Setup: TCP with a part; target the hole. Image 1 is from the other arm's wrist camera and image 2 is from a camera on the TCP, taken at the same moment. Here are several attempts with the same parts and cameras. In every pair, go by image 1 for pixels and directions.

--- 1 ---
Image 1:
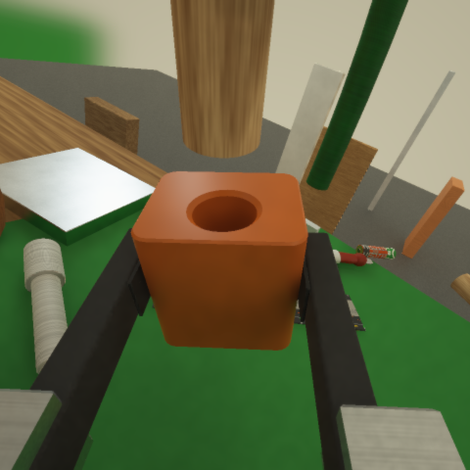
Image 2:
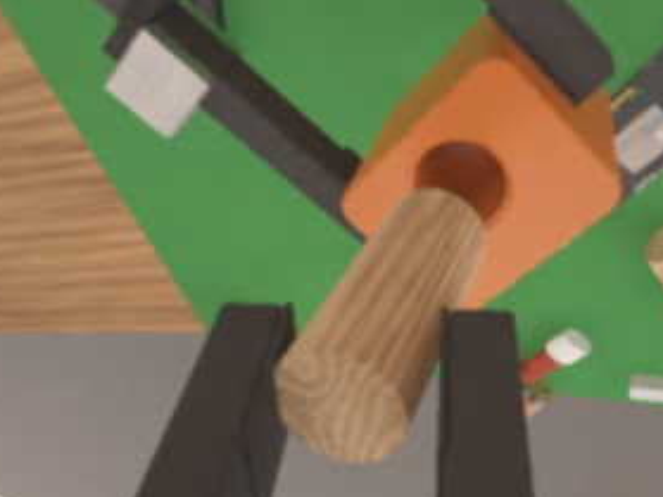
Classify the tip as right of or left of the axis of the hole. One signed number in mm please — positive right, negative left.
0.5
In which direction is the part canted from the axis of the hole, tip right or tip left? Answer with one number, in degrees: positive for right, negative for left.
-4
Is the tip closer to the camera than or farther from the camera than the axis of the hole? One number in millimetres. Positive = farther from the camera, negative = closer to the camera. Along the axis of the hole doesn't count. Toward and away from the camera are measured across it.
-2.4
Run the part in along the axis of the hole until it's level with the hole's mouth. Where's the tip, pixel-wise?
[226, 212]
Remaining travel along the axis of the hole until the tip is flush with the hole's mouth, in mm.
28.1 mm

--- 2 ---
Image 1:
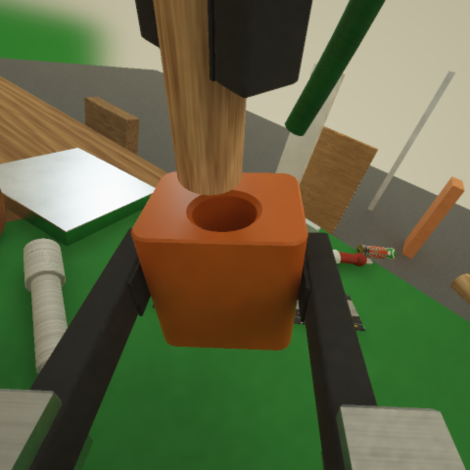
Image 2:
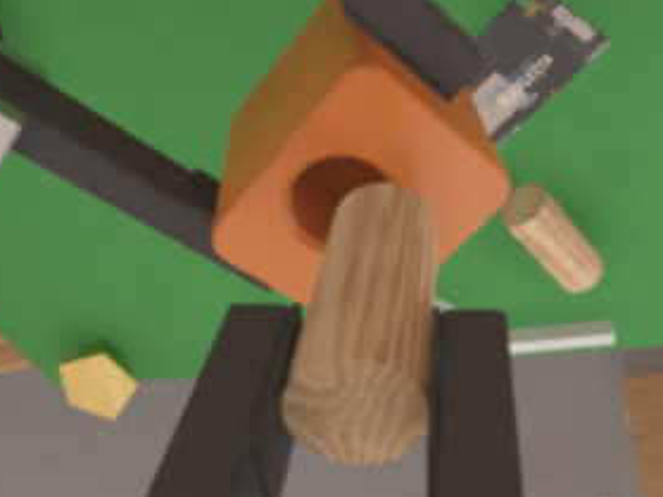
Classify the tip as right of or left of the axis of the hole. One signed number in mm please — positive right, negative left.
-4.5
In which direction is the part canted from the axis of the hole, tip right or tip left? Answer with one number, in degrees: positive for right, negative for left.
-3
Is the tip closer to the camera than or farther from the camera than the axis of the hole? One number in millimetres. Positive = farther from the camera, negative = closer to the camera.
8.3
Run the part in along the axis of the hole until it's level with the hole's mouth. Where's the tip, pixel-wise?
[212, 198]
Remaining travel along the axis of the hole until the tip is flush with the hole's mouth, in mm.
10.5 mm

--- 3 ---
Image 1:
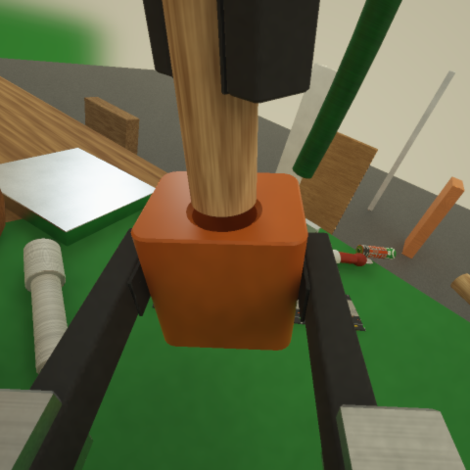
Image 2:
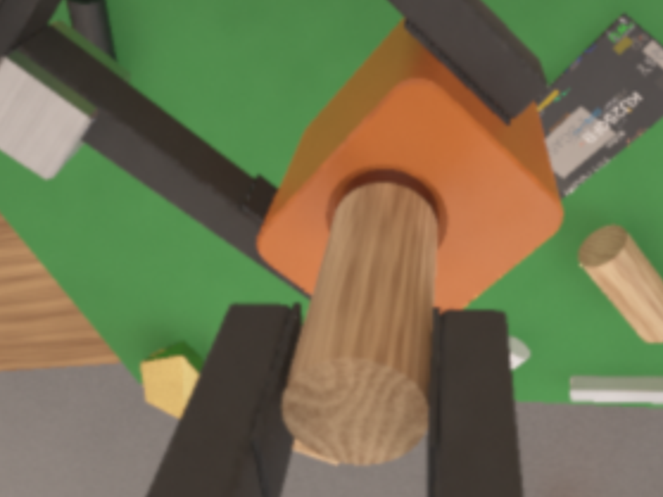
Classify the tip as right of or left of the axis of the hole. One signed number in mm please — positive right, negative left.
0.0
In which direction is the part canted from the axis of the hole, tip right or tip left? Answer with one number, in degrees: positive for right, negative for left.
0
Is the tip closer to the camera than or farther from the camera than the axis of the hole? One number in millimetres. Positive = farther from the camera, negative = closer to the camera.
0.0
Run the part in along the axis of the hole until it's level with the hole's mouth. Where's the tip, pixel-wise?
[224, 208]
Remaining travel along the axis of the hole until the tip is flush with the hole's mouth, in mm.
4.7 mm

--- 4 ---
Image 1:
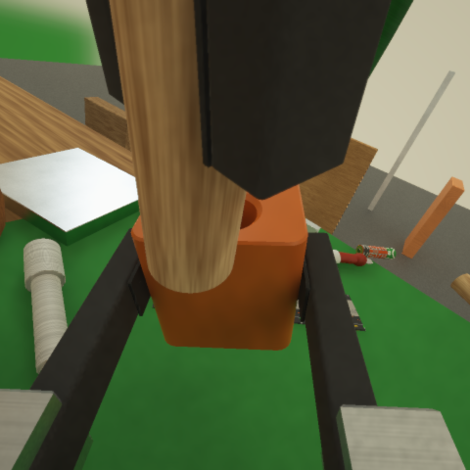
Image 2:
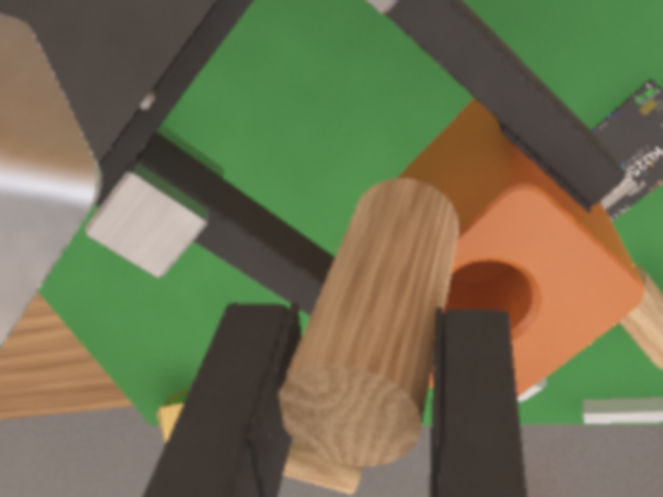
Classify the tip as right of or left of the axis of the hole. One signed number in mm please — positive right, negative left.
-12.2
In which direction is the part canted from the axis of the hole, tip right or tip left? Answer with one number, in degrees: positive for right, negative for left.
-8
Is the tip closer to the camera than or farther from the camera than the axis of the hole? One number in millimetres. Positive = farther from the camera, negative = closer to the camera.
-31.2
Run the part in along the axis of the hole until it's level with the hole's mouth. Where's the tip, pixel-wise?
[193, 269]
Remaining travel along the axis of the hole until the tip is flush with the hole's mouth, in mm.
5.1 mm
